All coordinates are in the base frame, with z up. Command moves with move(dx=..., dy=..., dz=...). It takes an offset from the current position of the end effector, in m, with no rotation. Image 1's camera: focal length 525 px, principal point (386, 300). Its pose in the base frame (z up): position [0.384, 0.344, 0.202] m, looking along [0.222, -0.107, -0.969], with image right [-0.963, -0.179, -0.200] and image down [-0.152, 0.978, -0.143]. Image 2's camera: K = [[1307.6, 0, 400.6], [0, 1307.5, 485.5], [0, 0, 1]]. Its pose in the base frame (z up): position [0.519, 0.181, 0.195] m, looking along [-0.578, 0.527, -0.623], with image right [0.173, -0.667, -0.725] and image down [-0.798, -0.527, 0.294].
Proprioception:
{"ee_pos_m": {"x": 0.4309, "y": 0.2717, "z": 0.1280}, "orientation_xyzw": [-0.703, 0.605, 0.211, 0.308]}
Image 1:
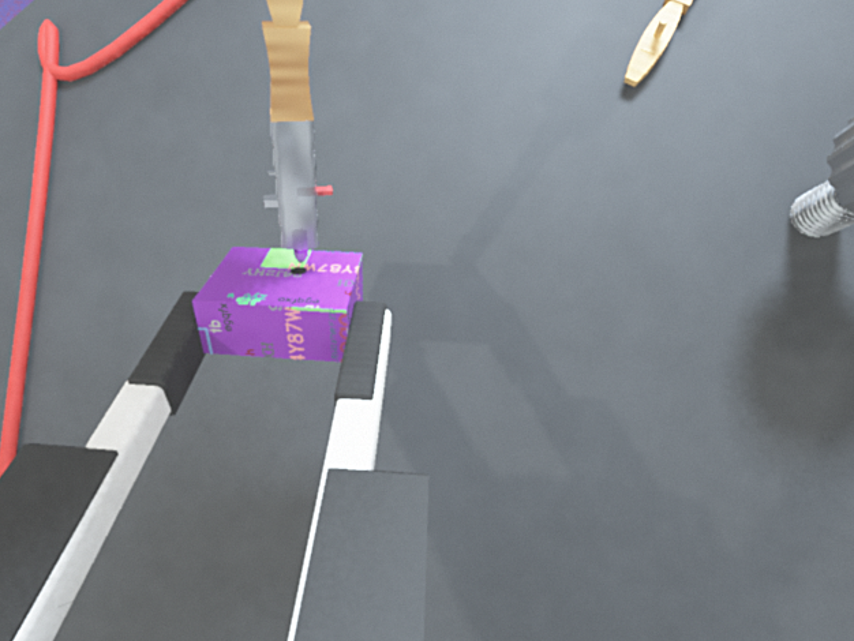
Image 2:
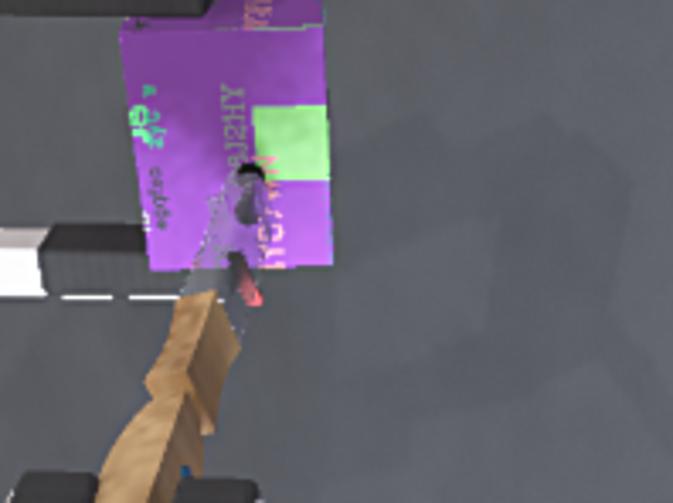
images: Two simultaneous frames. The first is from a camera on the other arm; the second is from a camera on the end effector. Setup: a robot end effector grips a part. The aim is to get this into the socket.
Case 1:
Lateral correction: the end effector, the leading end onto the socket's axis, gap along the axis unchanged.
move(dx=0.0005, dy=0.0008, dz=0.0009)
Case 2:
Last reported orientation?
[-0.703, 0.605, 0.211, 0.308]
